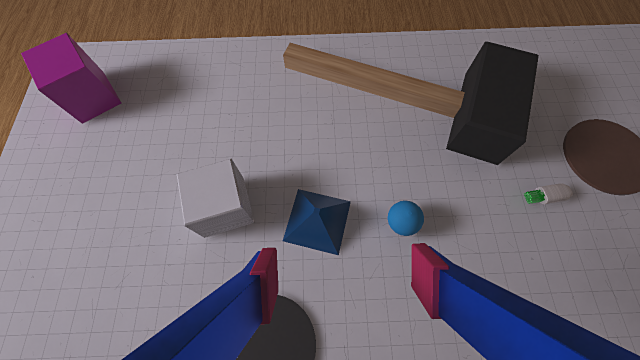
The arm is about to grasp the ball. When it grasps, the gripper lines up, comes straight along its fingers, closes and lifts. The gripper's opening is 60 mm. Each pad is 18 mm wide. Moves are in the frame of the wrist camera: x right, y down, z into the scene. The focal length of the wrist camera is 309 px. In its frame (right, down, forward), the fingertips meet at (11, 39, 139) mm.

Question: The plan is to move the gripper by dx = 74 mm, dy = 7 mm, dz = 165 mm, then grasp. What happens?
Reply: It's held firmly, and lifts cleanly.
